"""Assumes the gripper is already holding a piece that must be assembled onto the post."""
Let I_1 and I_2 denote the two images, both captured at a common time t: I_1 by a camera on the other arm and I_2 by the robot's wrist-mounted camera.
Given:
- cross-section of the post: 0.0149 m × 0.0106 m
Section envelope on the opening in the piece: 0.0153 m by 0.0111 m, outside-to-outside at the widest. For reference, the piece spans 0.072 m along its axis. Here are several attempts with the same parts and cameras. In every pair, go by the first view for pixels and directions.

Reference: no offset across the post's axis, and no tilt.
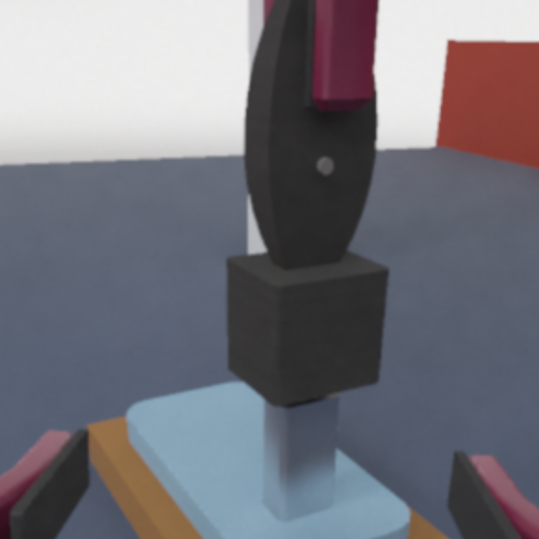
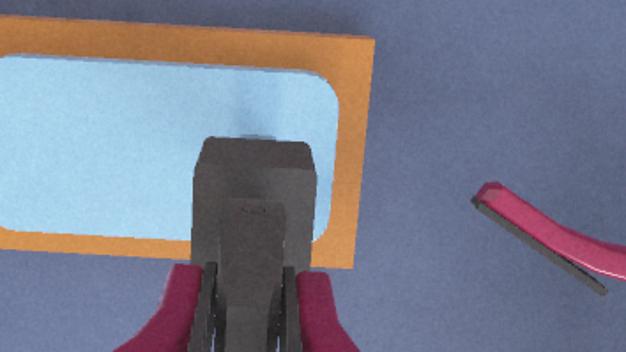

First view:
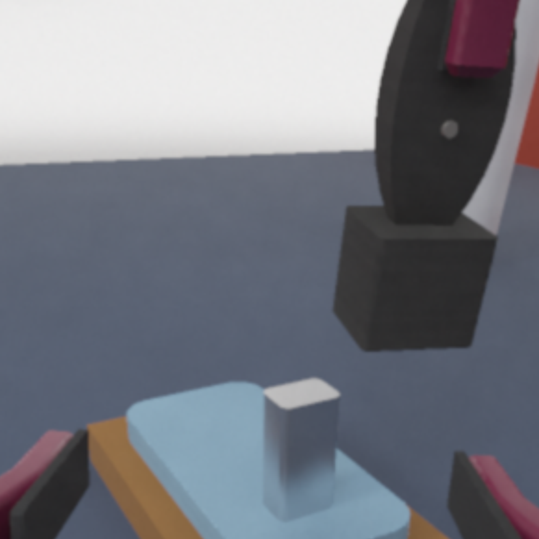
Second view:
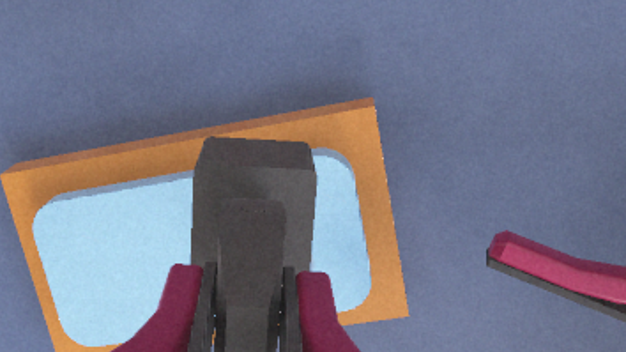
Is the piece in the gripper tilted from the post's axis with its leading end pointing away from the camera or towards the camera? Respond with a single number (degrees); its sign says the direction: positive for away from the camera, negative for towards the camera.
+4

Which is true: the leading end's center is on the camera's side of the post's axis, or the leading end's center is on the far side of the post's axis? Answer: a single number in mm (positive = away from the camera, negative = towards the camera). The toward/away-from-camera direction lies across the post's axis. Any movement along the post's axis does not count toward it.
+15.3

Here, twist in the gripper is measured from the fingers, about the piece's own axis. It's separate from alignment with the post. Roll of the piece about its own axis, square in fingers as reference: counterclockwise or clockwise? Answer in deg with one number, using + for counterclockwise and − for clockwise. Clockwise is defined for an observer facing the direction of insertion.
0
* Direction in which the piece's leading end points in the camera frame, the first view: [-0.08, 0.85, 0.52]

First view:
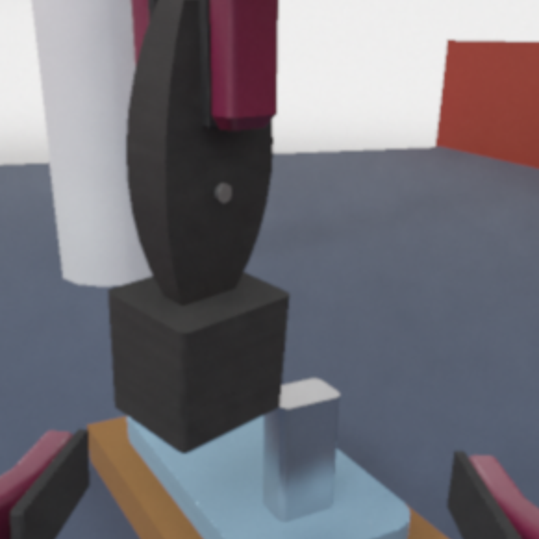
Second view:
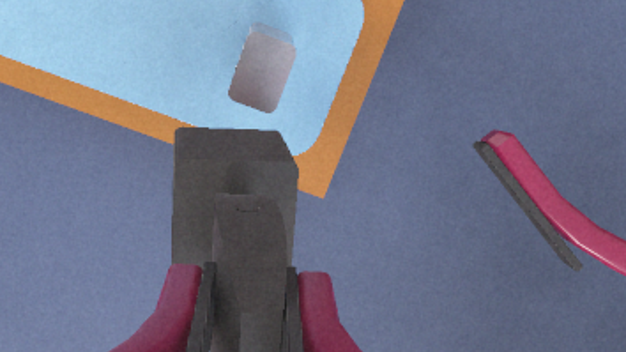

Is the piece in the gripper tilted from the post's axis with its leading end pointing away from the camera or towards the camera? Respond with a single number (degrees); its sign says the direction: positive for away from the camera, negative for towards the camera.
+6

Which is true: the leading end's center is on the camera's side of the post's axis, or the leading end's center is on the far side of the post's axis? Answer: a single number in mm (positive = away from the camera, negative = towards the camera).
-12.7

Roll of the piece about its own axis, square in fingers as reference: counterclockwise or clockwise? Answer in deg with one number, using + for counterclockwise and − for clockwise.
0
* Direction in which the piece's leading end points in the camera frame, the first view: [-0.07, 0.84, 0.54]
